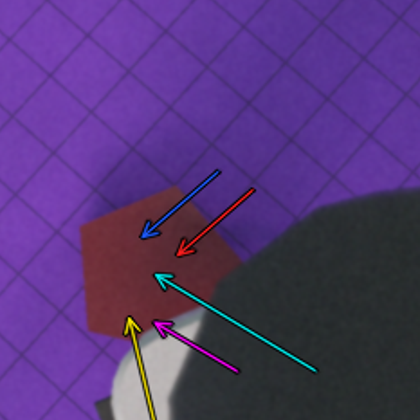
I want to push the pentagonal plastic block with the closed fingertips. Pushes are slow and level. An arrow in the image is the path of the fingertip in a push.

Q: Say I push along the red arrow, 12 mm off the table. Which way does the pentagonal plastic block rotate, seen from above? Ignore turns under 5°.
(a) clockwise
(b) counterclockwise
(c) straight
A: c
